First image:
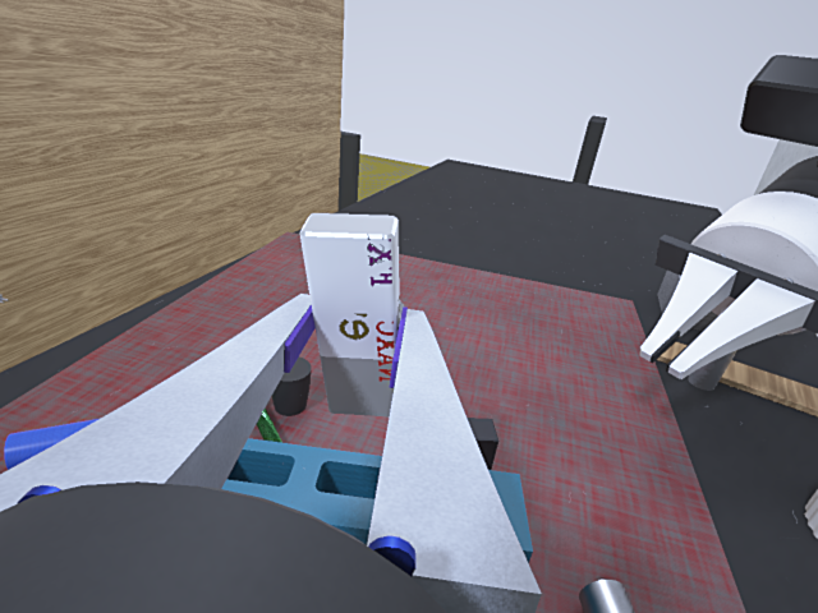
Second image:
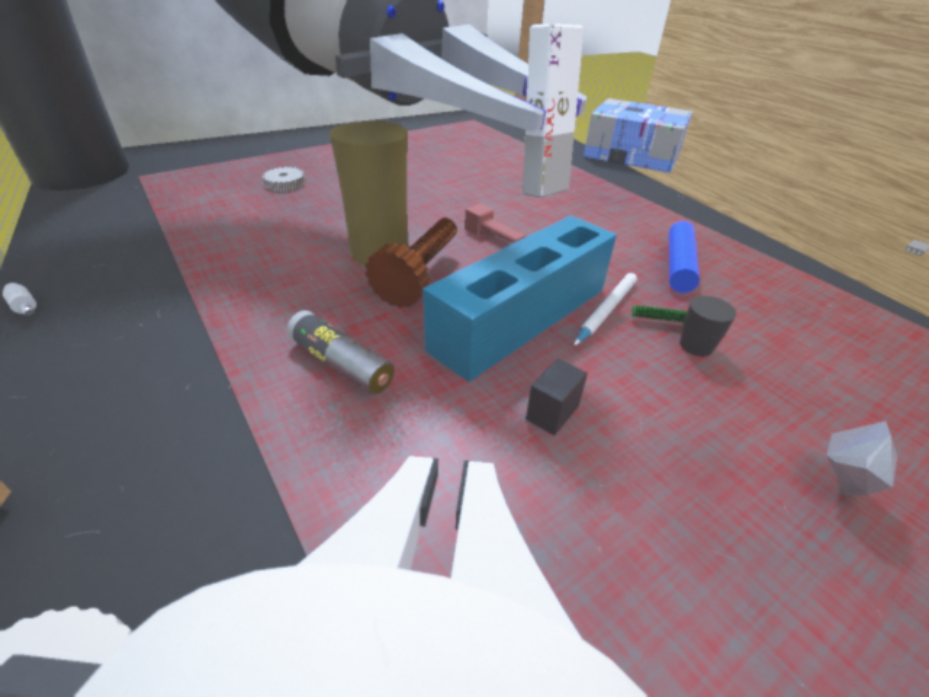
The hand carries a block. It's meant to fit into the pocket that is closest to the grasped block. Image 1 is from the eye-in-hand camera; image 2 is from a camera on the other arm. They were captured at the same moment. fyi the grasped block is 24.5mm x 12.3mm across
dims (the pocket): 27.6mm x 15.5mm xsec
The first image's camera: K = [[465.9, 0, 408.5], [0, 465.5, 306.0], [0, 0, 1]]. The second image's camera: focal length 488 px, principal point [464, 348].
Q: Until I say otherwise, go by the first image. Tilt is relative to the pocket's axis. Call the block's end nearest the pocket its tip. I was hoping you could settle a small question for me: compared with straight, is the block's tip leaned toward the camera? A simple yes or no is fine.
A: No
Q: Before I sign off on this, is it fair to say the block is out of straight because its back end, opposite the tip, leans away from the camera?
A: No
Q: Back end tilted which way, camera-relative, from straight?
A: Toward the camera.
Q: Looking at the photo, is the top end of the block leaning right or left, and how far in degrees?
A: Left, 6°
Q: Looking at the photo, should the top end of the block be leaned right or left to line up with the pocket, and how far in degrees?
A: Right, 6°
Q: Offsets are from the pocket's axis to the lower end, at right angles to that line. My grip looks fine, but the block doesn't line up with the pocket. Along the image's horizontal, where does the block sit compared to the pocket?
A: To the right of it.
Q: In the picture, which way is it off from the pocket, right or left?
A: right
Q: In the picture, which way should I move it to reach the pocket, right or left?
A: left
